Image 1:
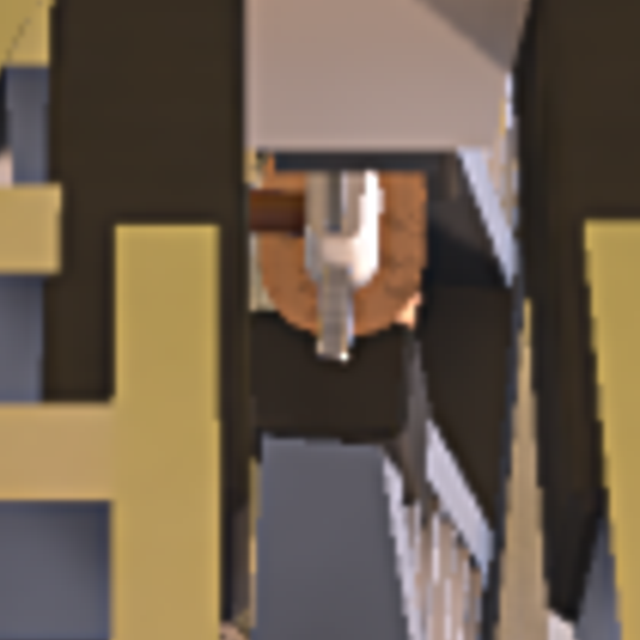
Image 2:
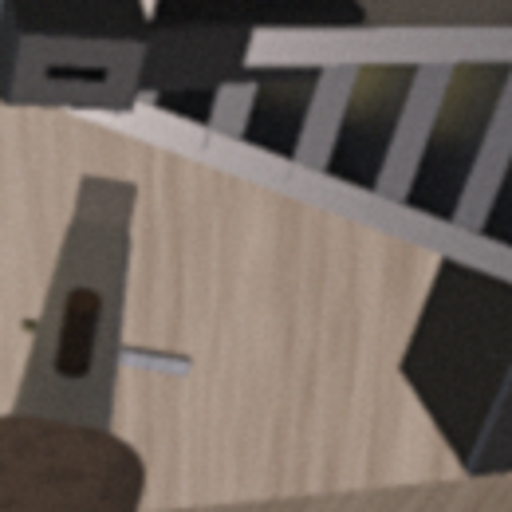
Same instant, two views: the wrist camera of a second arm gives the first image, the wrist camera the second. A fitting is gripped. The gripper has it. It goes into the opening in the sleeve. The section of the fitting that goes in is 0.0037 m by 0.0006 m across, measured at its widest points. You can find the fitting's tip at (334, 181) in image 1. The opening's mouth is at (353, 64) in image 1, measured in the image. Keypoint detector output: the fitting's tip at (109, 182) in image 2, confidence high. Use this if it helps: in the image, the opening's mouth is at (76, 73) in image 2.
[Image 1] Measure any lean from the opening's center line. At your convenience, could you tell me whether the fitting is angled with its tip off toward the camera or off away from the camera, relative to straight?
Toward
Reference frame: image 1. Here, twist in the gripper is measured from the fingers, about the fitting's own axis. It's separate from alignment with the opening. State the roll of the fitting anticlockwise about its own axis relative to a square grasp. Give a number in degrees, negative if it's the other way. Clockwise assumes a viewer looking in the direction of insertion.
-3
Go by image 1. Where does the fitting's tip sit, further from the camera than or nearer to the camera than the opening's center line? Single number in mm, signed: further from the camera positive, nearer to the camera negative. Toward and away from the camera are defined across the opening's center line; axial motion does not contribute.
-0.5
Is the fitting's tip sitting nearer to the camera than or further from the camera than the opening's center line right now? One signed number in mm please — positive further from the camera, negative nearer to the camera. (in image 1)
-0.5
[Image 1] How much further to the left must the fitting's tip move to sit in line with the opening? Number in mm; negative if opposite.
-0.2
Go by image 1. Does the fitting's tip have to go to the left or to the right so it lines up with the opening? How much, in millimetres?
0.2 mm right
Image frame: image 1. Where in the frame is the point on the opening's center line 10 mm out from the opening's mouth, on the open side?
(341, 153)
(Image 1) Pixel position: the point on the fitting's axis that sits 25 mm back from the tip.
(342, 224)
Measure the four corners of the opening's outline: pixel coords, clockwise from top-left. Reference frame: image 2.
(47, 64), (109, 67), (105, 83), (44, 79)
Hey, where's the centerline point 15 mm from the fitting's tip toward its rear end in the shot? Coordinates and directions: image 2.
(77, 340)
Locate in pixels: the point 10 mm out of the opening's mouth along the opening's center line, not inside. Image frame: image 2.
(97, 163)
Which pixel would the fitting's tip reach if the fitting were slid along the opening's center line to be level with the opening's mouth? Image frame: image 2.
(83, 71)
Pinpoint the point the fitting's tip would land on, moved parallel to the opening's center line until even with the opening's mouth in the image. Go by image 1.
(347, 74)
